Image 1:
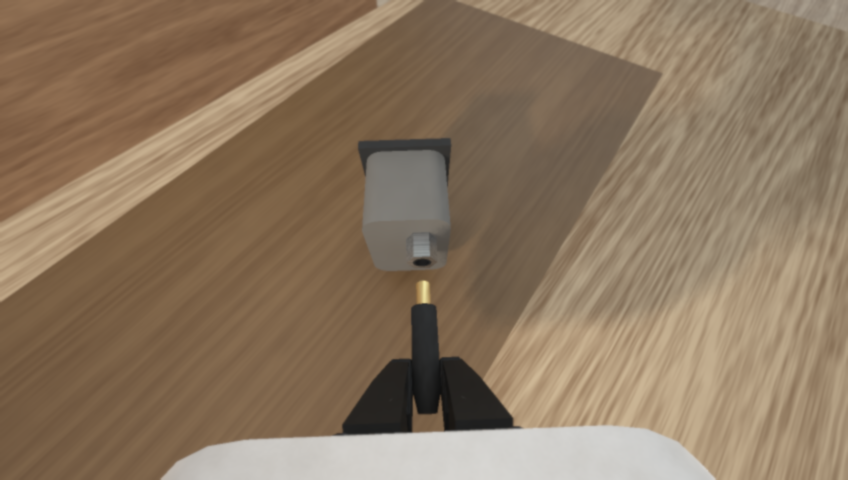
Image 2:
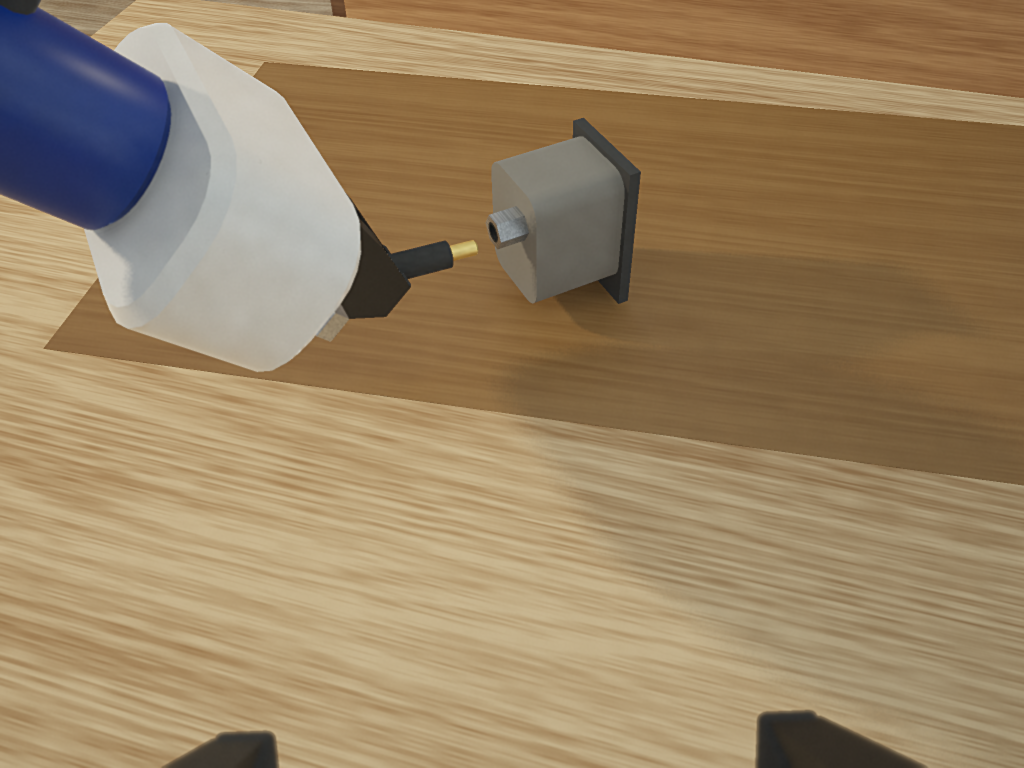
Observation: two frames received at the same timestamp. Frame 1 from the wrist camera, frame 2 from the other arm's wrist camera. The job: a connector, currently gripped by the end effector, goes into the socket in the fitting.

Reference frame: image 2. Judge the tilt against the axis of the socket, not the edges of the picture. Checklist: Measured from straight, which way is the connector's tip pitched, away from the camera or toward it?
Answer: The tip is pitched 3° away from the camera.
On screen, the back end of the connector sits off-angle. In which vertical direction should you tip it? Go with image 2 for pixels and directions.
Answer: Down
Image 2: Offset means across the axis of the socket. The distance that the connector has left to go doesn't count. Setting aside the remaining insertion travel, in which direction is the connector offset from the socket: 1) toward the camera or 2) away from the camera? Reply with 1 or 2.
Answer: 2
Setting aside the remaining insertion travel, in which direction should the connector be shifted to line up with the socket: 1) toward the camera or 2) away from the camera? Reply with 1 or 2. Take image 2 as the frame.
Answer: 1
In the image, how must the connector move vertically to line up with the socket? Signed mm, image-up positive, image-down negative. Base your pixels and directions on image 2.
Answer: +3 mm
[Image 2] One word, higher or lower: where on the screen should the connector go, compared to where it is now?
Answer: higher
